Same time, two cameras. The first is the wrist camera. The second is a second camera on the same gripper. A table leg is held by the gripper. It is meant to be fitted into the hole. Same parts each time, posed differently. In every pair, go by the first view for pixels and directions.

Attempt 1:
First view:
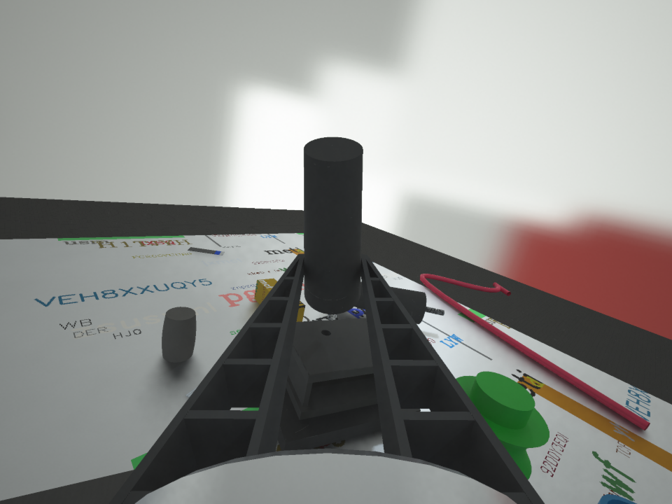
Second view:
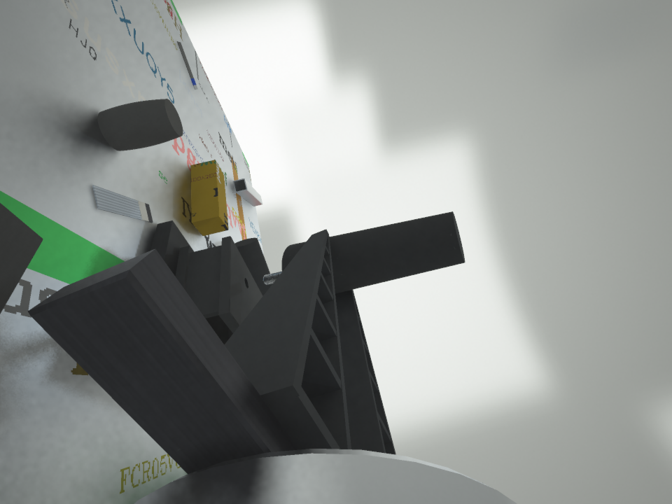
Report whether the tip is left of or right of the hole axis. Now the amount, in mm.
Right, 1.6 mm
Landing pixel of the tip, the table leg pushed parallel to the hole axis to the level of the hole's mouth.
[328, 331]
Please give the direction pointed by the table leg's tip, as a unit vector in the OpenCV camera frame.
[-0.01, 0.75, 0.66]

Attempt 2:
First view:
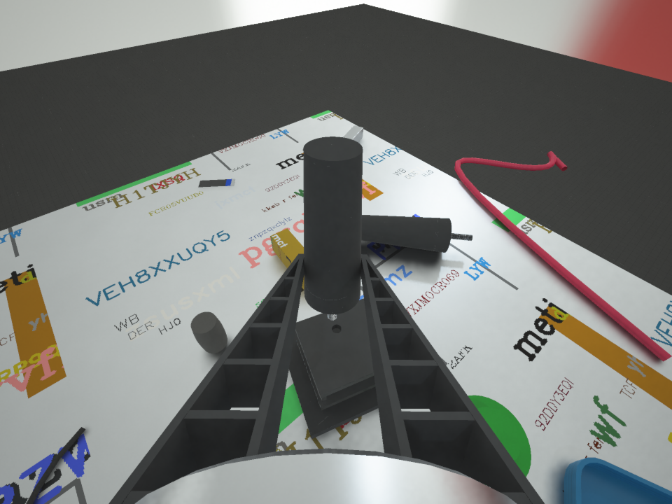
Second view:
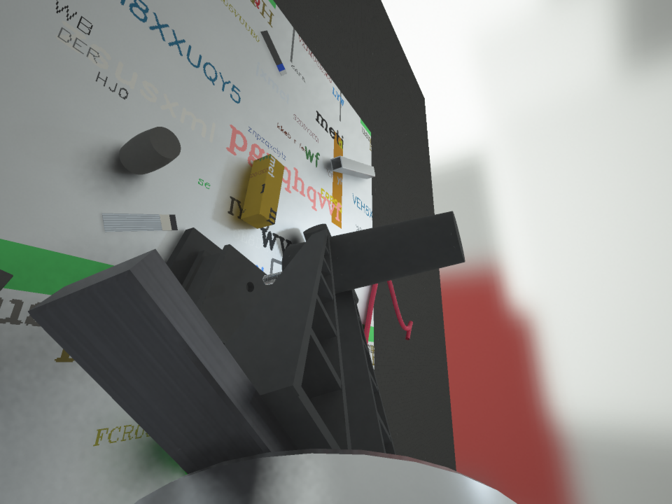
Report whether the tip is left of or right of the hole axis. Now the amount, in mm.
Left, 3.0 mm
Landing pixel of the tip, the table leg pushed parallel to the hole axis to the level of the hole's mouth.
[332, 328]
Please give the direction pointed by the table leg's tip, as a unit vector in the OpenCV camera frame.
[-0.01, 0.75, 0.66]

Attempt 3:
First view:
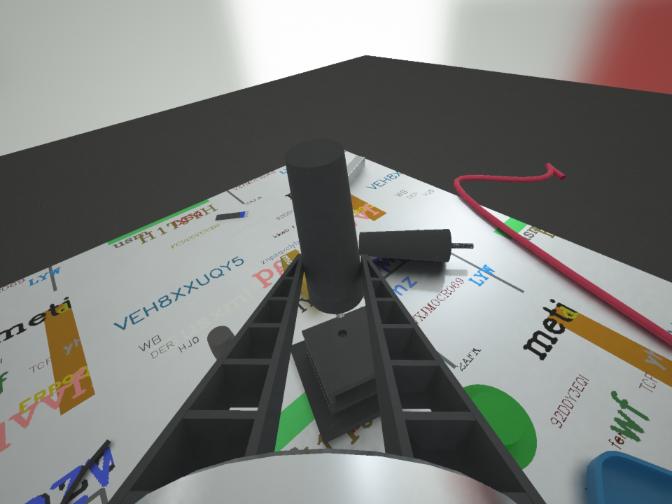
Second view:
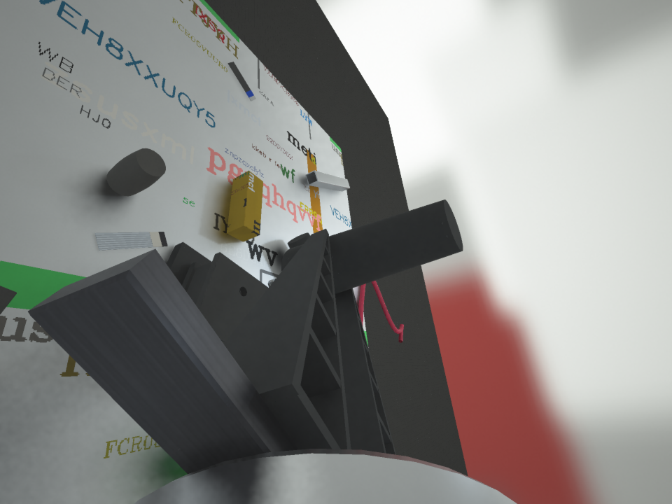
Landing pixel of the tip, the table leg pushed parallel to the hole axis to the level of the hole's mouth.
[342, 337]
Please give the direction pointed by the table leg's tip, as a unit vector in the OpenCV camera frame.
[0.10, 0.72, 0.68]
